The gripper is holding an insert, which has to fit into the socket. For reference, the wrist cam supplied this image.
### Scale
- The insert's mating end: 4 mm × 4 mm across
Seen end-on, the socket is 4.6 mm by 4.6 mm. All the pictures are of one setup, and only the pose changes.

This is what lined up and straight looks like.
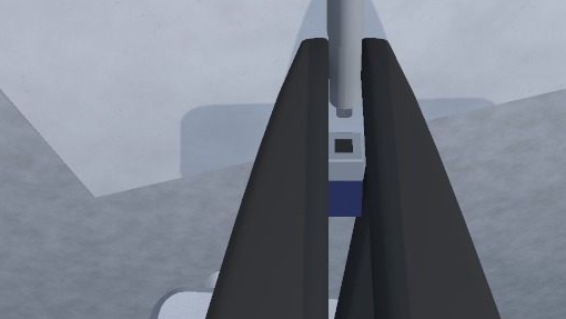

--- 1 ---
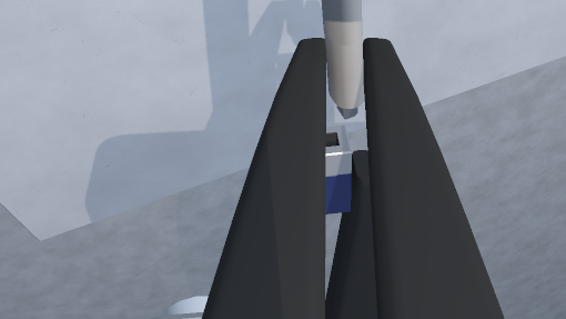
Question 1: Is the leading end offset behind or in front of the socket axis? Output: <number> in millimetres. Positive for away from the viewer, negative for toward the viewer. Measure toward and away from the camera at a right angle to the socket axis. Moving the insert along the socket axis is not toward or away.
1.1
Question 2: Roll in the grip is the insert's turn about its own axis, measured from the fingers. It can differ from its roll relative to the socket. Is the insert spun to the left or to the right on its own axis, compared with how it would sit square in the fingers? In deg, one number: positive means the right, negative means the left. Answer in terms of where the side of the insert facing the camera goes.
24
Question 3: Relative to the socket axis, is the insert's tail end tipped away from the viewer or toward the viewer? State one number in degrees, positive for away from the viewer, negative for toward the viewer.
0
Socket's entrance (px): [329, 139]
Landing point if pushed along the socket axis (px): [347, 136]

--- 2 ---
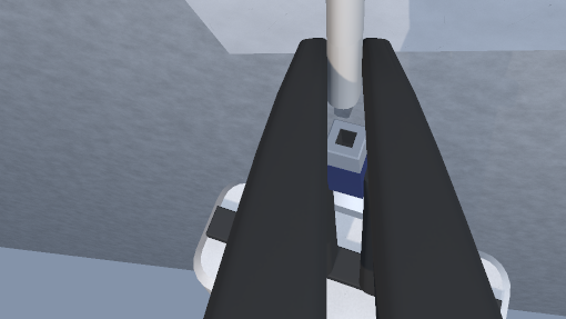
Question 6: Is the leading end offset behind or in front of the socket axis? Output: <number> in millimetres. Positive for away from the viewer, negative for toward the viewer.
-0.1
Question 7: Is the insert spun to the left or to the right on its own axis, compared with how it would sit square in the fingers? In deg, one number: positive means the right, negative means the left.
-17
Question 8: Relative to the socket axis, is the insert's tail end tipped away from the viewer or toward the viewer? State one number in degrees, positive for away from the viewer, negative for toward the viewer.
12
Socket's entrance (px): [346, 138]
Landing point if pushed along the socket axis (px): [346, 138]

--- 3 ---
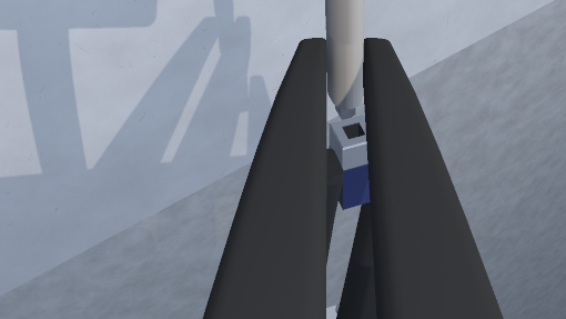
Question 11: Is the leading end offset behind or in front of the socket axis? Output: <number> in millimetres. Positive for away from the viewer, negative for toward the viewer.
-1.4
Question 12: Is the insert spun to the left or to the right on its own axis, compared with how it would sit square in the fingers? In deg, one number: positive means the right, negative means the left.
21
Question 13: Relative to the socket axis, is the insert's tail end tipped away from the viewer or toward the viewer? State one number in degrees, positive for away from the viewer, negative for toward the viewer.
0
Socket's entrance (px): [353, 130]
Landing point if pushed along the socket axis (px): [345, 134]

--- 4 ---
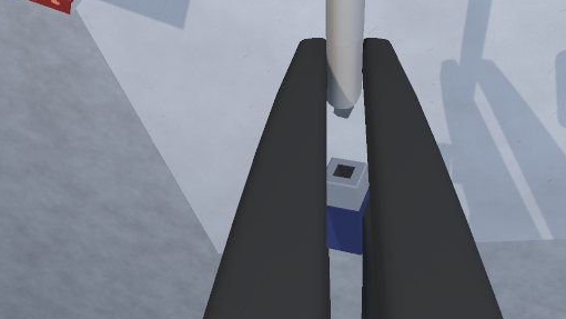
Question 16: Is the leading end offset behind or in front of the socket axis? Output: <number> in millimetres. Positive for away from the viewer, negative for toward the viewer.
2.6
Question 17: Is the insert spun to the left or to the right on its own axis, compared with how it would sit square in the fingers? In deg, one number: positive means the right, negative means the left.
-21
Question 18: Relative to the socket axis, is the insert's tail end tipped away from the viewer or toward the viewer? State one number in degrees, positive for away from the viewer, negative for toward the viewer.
-11
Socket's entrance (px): [344, 171]
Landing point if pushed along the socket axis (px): [347, 164]
